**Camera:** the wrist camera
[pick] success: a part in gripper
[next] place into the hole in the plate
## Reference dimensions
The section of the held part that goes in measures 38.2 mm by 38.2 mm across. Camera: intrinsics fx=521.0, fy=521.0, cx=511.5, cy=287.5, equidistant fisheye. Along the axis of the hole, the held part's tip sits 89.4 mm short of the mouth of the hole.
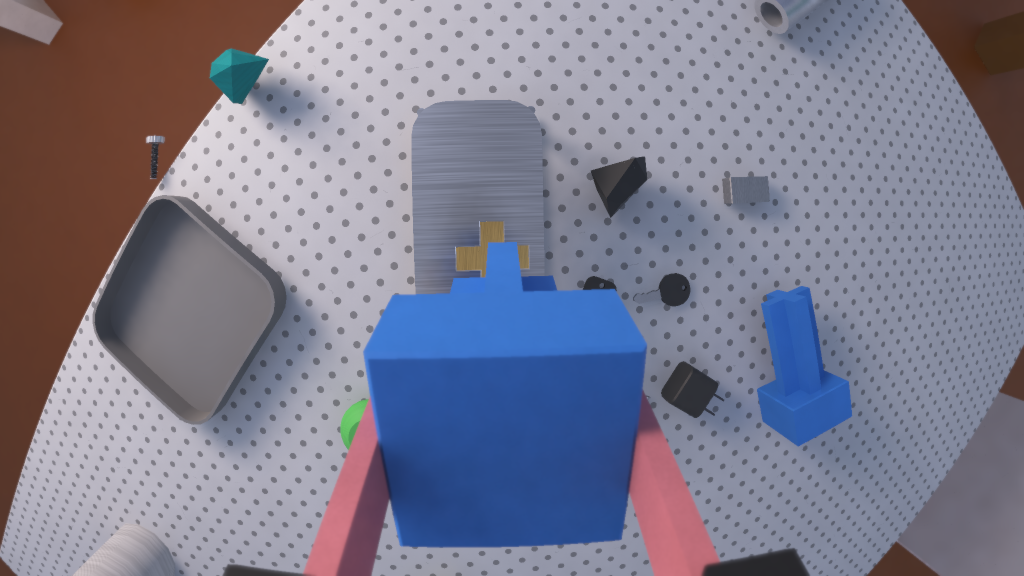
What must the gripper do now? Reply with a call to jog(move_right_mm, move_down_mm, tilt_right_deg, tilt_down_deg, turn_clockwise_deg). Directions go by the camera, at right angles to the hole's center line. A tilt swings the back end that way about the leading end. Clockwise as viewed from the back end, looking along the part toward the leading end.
jog(-0.7, -6.5, 3, -13, 0)
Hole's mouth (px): (492, 257)
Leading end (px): (503, 290)
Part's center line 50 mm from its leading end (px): (505, 347)
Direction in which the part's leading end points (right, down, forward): [-0.02, -0.34, 0.94]
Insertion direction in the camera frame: [-0.08, -0.12, 0.99]
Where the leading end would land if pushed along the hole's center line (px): (493, 269)
